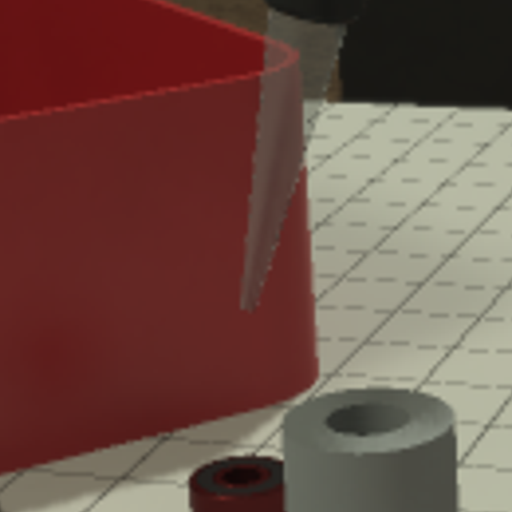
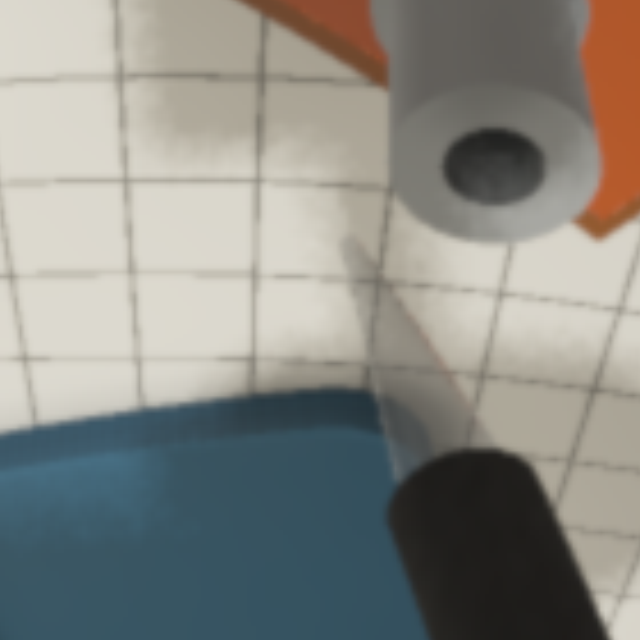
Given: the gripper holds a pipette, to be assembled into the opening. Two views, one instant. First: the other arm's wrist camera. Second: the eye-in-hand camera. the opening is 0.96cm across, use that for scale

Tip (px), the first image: (247, 307)
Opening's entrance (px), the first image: (368, 419)
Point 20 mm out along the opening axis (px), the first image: (358, 246)
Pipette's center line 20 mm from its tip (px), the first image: (283, 135)
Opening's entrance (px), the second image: (494, 167)
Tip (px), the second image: (348, 242)
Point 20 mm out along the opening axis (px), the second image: (504, 291)
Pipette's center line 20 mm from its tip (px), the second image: (409, 376)
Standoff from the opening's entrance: 12.7 mm
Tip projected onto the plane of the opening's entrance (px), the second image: (352, 167)
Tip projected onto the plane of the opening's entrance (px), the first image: (255, 415)
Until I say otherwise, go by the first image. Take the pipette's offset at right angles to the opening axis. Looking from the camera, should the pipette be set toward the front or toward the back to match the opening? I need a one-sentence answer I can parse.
It should be set toward the front.
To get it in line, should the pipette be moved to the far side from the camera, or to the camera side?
To the camera side, 3.4 mm.
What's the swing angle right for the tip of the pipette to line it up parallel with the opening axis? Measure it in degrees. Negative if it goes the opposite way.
15
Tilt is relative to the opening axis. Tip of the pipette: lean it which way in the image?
Right
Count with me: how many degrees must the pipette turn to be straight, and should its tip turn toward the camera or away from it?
2 degrees, toward the camera.
